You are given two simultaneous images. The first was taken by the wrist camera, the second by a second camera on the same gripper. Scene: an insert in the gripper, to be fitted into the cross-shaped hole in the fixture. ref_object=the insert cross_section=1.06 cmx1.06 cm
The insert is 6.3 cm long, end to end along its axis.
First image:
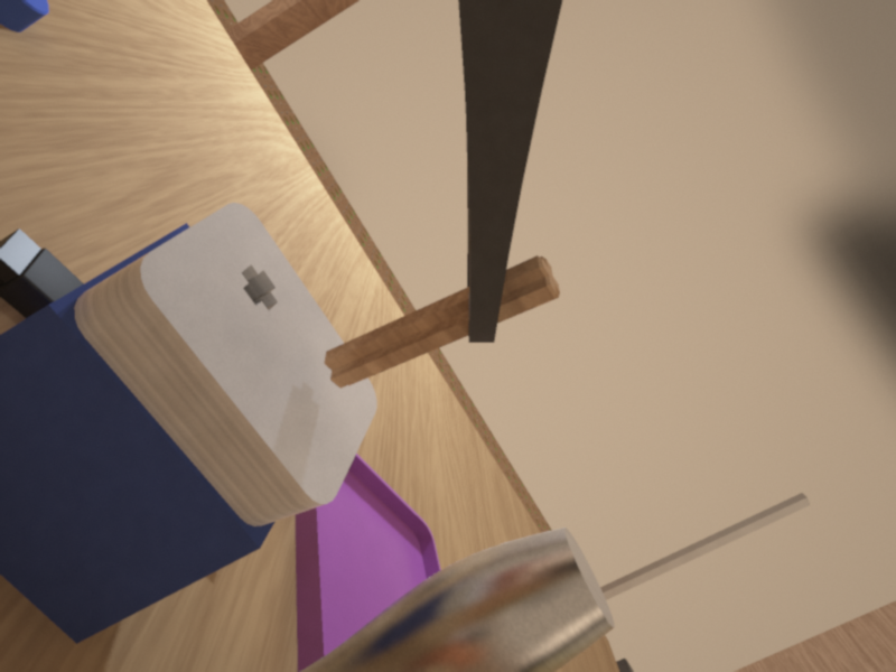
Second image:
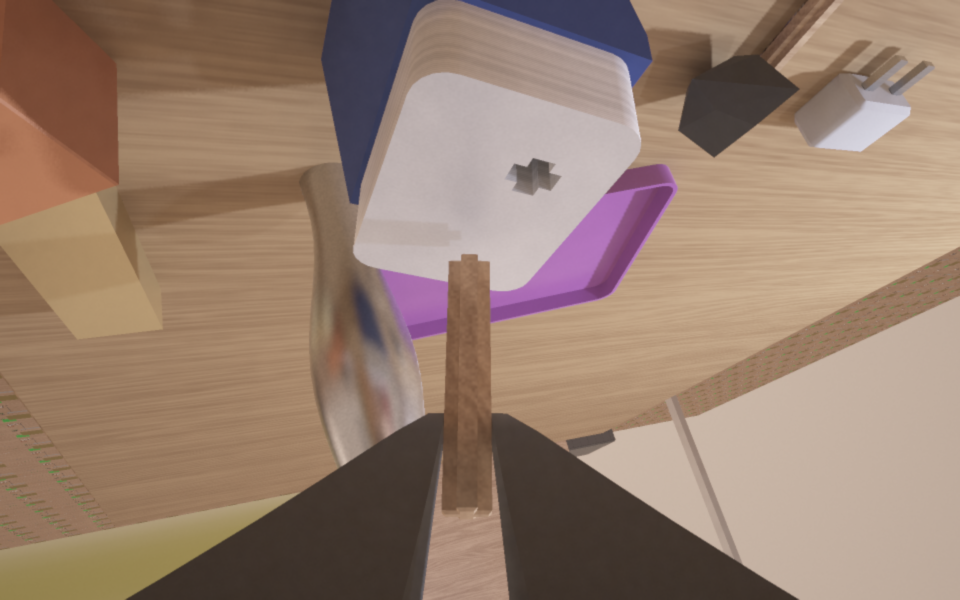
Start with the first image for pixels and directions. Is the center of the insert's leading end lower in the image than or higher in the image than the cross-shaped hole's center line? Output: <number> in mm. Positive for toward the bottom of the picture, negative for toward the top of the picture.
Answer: 28.2
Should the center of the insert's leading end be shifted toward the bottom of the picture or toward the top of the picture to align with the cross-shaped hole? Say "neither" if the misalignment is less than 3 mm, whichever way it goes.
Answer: Up
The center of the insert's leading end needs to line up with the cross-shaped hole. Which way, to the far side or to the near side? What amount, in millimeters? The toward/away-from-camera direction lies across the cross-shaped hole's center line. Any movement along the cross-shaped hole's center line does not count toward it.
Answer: 1.3 mm to the near side
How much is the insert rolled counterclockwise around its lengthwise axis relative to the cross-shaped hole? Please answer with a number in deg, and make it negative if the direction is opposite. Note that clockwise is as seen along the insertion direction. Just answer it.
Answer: 20
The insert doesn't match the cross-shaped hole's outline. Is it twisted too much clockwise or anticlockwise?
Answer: anticlockwise
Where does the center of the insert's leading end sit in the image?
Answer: (335, 369)
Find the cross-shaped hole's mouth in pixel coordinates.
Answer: (260, 287)
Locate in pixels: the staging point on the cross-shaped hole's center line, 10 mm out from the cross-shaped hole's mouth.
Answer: (288, 272)
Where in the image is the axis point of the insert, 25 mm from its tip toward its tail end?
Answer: (413, 335)
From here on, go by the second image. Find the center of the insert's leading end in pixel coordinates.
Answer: (469, 263)
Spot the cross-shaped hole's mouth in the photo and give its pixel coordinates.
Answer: (533, 177)
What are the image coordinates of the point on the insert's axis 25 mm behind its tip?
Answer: (468, 350)
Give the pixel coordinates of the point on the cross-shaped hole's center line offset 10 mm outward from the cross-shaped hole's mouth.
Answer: (534, 211)
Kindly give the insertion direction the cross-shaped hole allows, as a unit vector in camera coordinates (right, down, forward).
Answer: [0.00, -0.87, 0.49]
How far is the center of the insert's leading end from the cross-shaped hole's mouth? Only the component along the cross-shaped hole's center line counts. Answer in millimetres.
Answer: 8.6 mm
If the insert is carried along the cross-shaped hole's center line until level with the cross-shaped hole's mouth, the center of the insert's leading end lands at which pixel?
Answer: (469, 236)
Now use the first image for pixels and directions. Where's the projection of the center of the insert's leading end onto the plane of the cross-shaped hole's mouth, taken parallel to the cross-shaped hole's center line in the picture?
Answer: (311, 380)
